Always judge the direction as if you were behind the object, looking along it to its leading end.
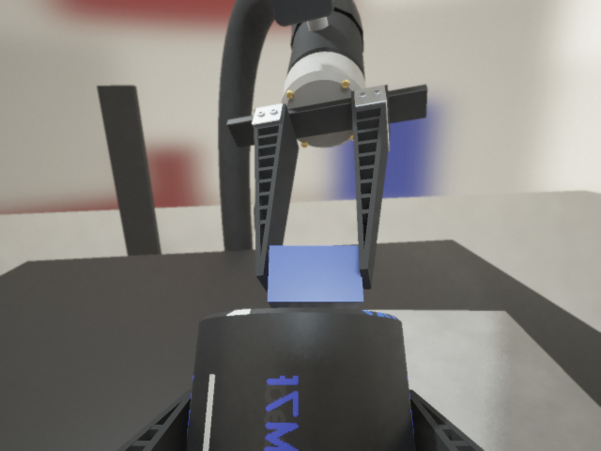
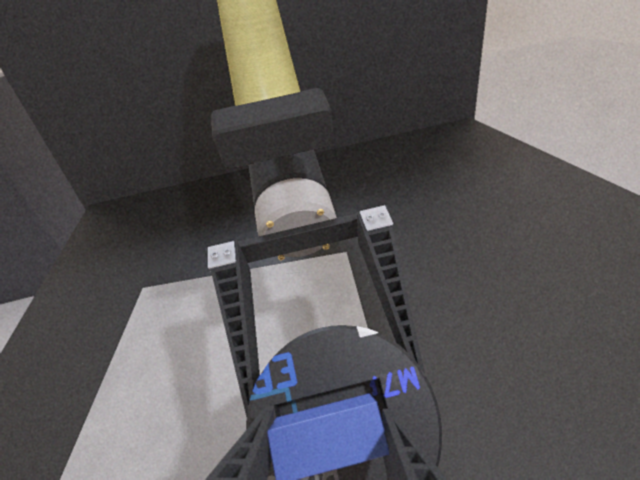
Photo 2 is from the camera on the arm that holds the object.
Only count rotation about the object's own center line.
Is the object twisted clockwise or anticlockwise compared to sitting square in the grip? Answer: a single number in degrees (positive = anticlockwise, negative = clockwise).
15
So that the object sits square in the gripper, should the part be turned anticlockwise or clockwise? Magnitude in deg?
clockwise, 15 degrees
